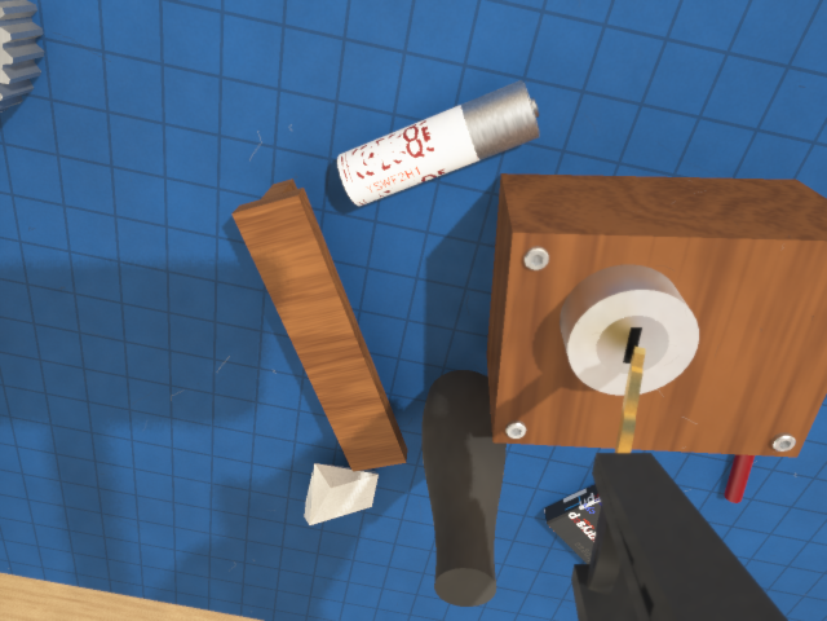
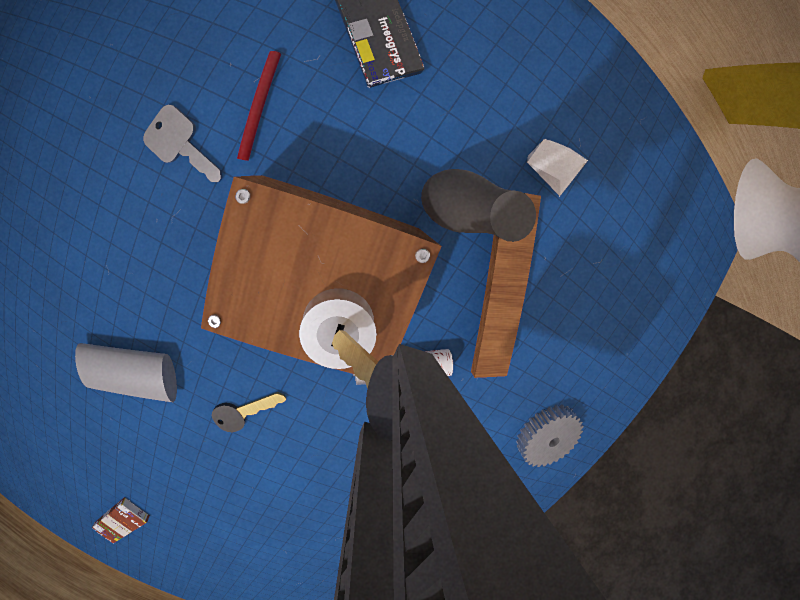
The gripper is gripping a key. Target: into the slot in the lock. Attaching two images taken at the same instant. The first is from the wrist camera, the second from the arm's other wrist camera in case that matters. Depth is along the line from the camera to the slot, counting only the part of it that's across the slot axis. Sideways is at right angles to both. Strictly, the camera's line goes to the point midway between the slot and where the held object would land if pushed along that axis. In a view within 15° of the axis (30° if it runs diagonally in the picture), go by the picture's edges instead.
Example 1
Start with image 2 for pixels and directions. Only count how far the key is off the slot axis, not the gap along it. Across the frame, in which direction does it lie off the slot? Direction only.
left
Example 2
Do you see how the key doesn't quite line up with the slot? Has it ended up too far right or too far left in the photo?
It's ended up too far left.
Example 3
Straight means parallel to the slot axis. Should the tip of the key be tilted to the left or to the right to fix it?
The tip should be tilted to the right.
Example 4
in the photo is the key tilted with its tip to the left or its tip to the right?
left
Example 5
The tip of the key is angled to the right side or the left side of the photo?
It is angled to the left side.
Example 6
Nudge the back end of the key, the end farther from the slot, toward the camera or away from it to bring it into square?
Away from it
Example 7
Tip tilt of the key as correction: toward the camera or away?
As correction, the tip should be tilted 6° toward the camera.
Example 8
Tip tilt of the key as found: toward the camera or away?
As found, the tip is tilted 6° away from the camera.
